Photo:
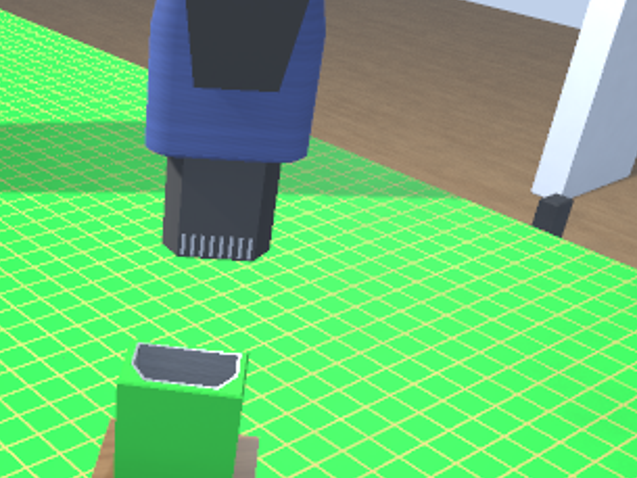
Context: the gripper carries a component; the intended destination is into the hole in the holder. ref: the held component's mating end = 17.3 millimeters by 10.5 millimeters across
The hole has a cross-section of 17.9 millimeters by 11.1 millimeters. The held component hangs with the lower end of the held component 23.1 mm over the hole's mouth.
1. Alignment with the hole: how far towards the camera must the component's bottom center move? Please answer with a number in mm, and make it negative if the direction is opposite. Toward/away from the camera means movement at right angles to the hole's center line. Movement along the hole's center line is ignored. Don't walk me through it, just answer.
0.5

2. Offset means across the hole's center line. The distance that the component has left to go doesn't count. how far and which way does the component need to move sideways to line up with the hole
3.3 mm left

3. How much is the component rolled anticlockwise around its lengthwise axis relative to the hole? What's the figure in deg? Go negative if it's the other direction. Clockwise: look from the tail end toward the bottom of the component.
5

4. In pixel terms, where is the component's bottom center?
(215, 245)

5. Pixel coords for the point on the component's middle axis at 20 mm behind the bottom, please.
(227, 121)

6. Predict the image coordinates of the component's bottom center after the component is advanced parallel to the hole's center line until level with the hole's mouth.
(203, 366)
